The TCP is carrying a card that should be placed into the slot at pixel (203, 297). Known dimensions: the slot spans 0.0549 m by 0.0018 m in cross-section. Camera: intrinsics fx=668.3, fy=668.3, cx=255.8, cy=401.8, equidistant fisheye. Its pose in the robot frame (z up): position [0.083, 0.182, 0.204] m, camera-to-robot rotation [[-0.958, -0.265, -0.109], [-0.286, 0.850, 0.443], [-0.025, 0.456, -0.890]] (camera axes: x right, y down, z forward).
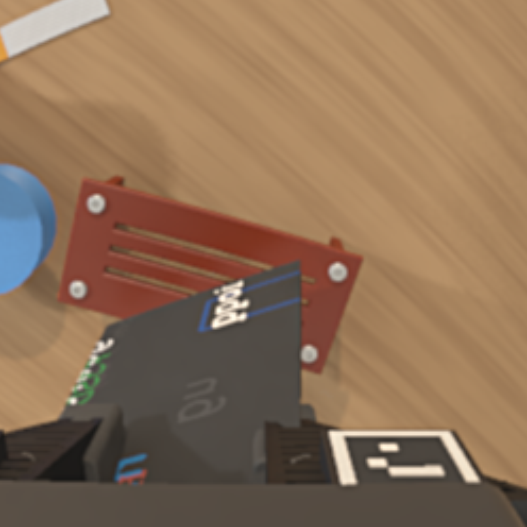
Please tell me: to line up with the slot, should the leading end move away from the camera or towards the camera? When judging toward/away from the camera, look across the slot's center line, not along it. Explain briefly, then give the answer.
Leading end at (199, 293), slot at (203, 297)
Gap along the axis ≈ 8.2 mm
Pushed straight in, it lands at (203, 284)
Its miss has a component of 12.3 px towards the camera
Scale that way ≈ 3.55 px/mm
Offset = 12.3 / 3.55 = 3.5 mm
Final answer: away

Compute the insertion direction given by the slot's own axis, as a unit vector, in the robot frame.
[0.00, 0.00, -1.00]

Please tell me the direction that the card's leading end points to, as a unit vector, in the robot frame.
[0.00, -0.12, -0.99]

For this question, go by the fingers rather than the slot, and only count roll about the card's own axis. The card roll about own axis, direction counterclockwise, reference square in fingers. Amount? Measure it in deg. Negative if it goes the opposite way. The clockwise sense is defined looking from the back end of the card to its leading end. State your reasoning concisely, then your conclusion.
Across its leading end, its midline runs from (112, 324) to (295, 262)
Square in the fingers, that would run from (102, 293) to (301, 296)
So it's rolled about 21° counterclockwise
Final answer: +21

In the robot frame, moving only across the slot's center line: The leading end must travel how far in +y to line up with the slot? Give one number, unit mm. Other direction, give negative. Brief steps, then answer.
Move right ≈ 1.1 mm, along [-1.00, 0.04, 0.00]
Move away from the camera ≈ 3.5 mm, along [0.04, 1.00, 0.00]
y: 1.1 × 0.04 + 3.5 × 1.0 = 3.5 mm
Final answer: +3.5

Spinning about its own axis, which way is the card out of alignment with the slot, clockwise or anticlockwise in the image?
It's out anticlockwise.

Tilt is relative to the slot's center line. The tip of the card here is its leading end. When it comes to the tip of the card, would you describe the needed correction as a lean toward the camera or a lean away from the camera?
Away

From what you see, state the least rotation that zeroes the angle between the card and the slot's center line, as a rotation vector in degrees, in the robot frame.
[7, 0, 0]
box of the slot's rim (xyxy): [106, 267, 300, 328]
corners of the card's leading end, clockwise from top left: (111, 323), (294, 260), (295, 263), (113, 325)
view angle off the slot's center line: 19°
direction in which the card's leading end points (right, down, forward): [0.06, -0.56, 0.83]
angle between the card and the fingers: 12°
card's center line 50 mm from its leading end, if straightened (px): (172, 376)
